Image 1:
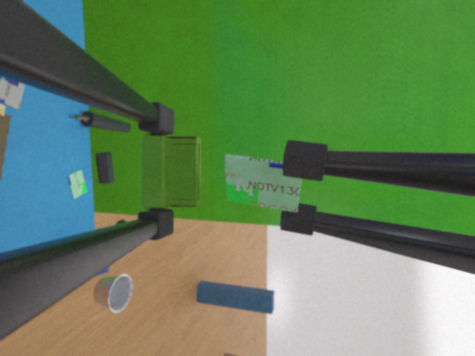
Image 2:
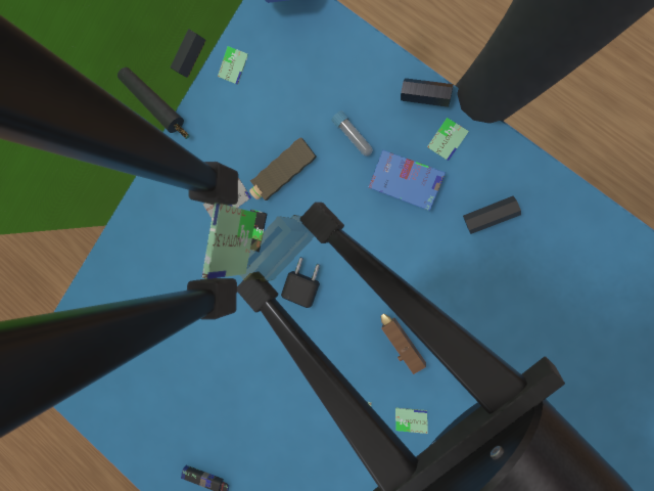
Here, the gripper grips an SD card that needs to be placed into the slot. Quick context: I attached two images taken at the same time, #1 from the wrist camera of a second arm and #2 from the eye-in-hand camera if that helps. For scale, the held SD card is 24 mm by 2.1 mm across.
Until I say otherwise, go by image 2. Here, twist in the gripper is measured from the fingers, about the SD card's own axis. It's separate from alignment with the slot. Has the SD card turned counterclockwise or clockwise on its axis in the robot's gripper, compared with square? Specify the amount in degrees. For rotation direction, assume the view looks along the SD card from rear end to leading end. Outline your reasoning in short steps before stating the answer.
Across its leading end, its midline runs from (243, 273) to (254, 212)
Square in the fingers, that would run from (248, 274) to (249, 211)
So it's rolled about 10° clockwise
Final answer: 10 degrees clockwise

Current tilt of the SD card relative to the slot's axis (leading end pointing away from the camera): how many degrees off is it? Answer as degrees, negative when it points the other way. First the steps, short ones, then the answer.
Leading end at (248, 242)
30 mm back along its center line: (213, 241)
If it were straight, that would be at (198, 242)
The difference has a component of 14.3 px towards the camera
At about 2.58 px/mm, that's 14.3 / 2.58 = 5.5 mm
Its rear end leans asin(5.5 / 30) = 11° that way, so its leading end points away from the camera
Final answer: 11

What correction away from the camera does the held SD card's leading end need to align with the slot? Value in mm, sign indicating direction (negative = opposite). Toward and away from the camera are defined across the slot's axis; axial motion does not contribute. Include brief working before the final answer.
Image 2: leading end at (248, 242), slot at (261, 248)
Image 1: leading end at (226, 178), slot at (198, 171)
Let g be the gap along the axis, d the offset away from image 2's camera, and s the offset downward in image 2
s ≈ -2.4 mm
In image 2 it looks 4.8 mm out along the axis: 0.51 g + 0.86 d + 0.01 s = 4.8
In image 1 it looks 12.0 mm out along the axis: 0.97 g + 0.17 d - 0.17 s = 12.0
Solving: g = 12.2 mm, d = -1.6 mm
Final answer: 1.6

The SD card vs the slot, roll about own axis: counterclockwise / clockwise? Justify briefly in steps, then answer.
Across its leading end, its midline runs from (243, 273) to (254, 212)
Matched to the slot, that would run from (227, 264) to (270, 221)
So it's rolled about 36° counterclockwise
Final answer: Counterclockwise

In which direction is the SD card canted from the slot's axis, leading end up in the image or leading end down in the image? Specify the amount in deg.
1 degree down

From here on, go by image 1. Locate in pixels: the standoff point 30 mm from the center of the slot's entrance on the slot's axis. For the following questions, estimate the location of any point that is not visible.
(267, 172)

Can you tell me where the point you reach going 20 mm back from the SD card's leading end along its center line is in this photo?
(271, 185)

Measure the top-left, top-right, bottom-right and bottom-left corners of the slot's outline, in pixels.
(198, 143), (199, 144), (199, 199), (197, 199)

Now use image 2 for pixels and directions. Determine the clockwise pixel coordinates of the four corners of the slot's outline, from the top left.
(278, 225), (282, 230), (244, 271), (241, 266)

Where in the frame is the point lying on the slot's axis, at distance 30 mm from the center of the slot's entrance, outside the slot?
(217, 249)

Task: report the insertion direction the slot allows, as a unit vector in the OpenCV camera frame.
[0.37, 0.00, 0.93]

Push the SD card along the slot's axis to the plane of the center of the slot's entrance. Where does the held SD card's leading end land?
(264, 243)

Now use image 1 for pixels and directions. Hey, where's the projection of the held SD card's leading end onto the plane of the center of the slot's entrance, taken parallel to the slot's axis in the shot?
(198, 178)
